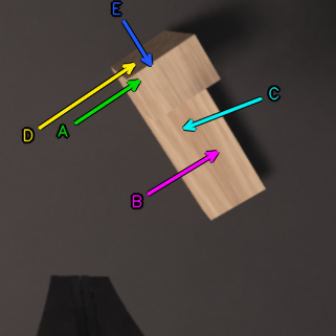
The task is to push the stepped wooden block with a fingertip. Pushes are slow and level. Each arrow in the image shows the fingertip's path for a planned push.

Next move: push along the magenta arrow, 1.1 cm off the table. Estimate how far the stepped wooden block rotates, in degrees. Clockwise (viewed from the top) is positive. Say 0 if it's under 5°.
-29
